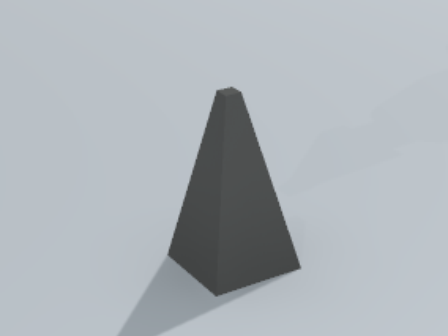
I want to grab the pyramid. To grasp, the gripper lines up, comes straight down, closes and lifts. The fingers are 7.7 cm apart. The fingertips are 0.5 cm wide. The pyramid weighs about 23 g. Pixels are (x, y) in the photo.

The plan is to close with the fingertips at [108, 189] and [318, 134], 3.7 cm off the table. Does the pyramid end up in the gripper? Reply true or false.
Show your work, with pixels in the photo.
Way in: clear.
The fingers overlap it by 2.4 cm from their tips.
Width at the pads: 1.5 cm
Once gripped, the pads press on it about 15° from head-on.
Weight: about 23 g
Center of mass: [232, 213], 0.2 cm horizontally from the middle of where it's gripped
The pads can hold that.
Answer: true
